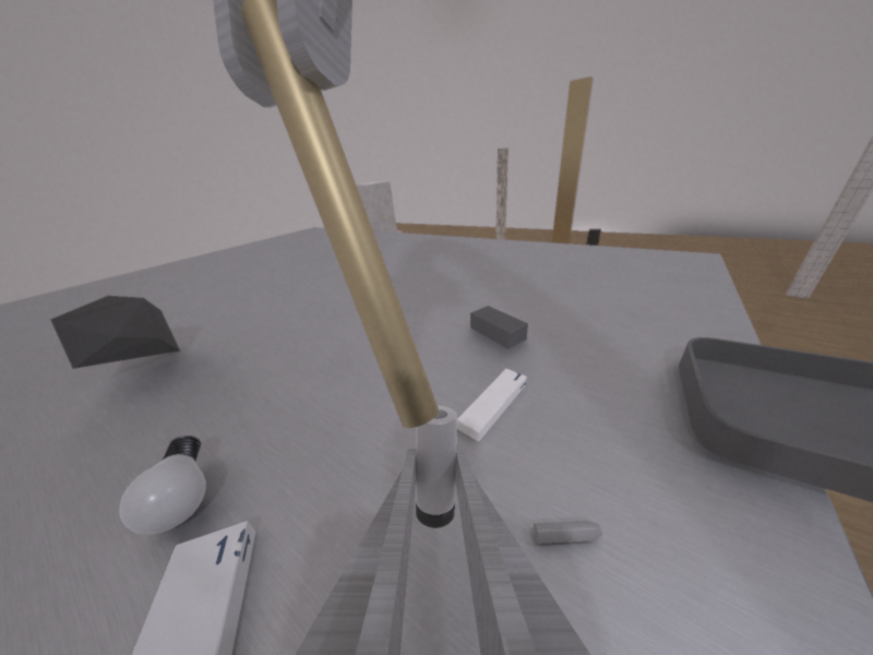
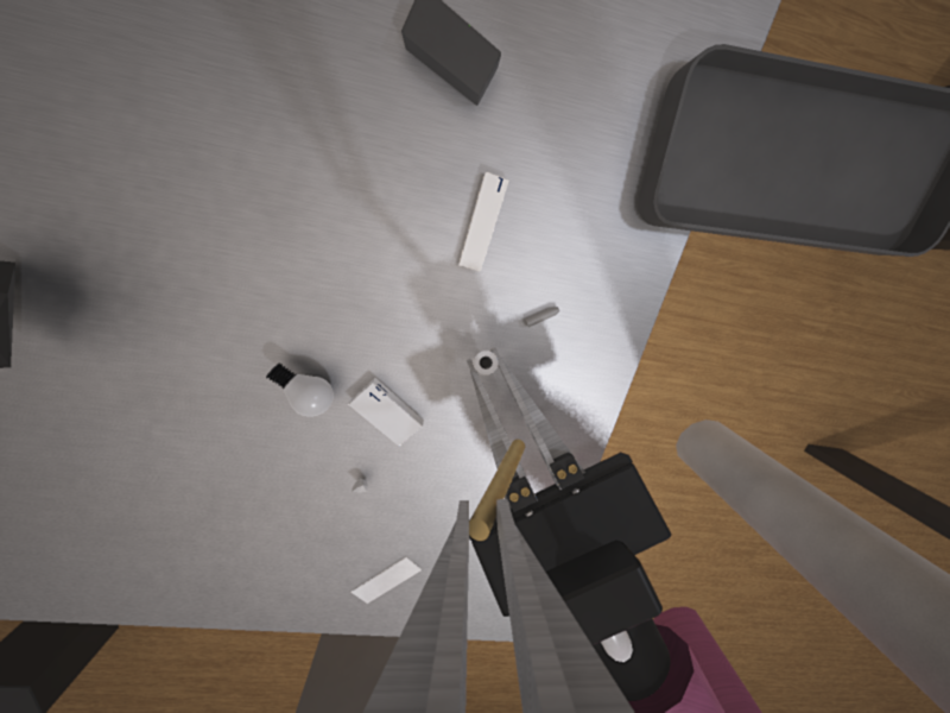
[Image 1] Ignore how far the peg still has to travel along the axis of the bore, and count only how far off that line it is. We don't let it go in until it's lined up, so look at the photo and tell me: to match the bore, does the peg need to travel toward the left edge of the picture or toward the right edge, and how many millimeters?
Toward the right edge, 4.5 mm
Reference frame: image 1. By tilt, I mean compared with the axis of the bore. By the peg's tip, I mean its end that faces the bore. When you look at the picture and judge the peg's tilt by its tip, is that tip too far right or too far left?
The tip is too far right.
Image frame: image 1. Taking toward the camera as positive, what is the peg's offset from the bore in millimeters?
52.3 mm
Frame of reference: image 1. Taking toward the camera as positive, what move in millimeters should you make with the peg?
-52.3 mm
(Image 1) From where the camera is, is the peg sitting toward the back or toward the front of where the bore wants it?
front
